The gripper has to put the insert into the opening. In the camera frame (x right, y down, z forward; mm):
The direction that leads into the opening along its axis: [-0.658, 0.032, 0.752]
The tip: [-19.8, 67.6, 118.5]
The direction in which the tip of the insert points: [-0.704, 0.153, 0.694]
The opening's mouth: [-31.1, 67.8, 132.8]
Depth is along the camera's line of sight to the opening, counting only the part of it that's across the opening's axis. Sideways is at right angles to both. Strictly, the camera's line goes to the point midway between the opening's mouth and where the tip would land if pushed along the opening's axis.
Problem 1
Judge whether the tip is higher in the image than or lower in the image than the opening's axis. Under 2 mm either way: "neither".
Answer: neither

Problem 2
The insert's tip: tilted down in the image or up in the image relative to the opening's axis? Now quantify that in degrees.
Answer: down, 7.9°

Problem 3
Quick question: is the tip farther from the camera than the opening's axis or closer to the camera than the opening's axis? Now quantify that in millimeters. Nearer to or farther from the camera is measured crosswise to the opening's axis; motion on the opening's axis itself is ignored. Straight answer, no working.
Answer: closer, 0.4 mm
